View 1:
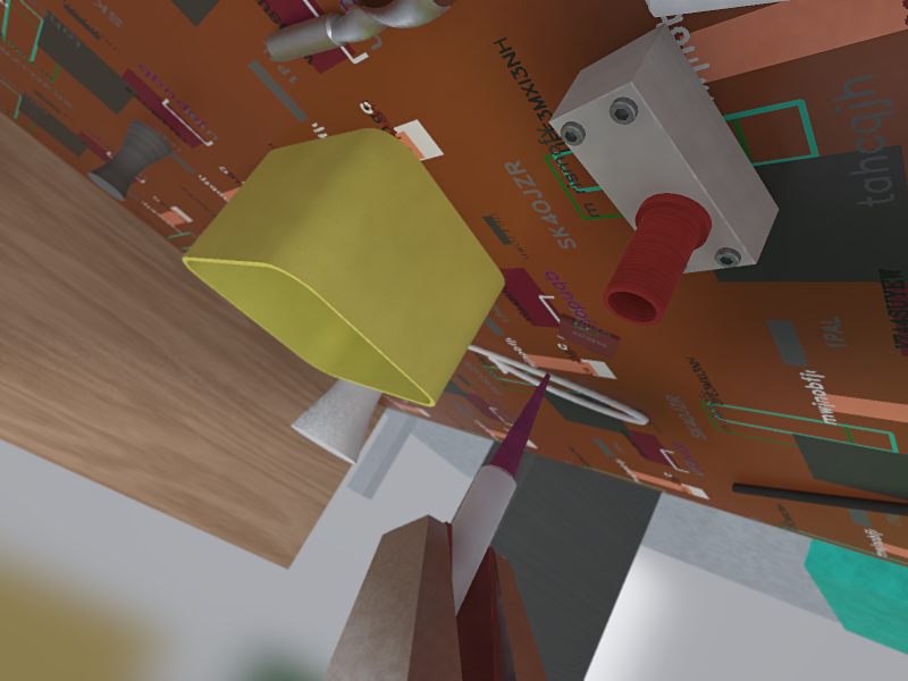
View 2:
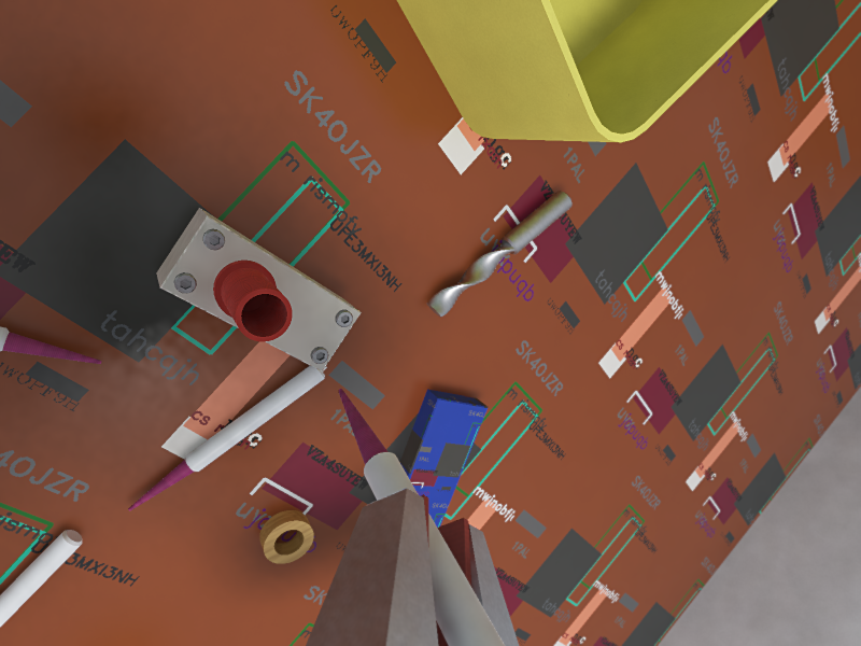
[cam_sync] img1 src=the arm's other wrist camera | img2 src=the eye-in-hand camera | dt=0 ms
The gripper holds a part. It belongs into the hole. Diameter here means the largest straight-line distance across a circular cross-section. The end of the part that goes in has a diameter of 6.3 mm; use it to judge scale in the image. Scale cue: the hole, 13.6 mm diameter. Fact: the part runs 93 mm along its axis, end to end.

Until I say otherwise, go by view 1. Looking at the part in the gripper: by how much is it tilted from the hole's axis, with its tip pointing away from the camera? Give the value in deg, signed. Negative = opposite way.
12.9
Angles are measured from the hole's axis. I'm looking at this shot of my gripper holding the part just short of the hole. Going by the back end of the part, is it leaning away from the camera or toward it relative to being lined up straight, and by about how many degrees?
Toward the camera, 12.9°
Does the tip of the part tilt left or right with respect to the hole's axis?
Left
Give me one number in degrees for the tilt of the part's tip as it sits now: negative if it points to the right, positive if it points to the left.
+1.7°
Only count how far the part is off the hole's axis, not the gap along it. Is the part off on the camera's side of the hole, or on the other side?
the camera's side
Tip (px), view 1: [548, 375]
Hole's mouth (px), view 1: [631, 307]
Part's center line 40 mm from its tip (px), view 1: [474, 525]
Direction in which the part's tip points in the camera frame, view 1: [0.45, -0.73, 0.51]
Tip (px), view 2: [340, 390]
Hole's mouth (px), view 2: [264, 315]
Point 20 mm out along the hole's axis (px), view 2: [280, 337]
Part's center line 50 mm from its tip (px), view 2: [420, 540]
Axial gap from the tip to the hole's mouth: 33.5 mm
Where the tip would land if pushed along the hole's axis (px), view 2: [305, 348]
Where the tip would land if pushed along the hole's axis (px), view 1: [605, 265]
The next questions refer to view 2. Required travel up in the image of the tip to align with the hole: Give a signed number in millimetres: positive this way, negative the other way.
12.8
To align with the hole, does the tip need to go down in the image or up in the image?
Up
